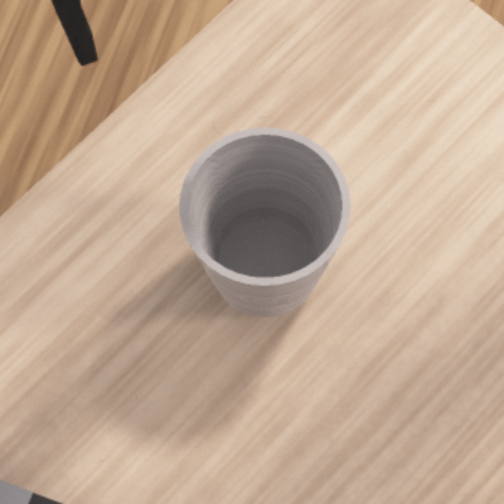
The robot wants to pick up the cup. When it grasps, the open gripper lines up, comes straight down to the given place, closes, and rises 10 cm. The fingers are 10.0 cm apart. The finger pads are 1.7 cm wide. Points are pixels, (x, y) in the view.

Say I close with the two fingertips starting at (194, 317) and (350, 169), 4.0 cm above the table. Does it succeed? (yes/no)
yes
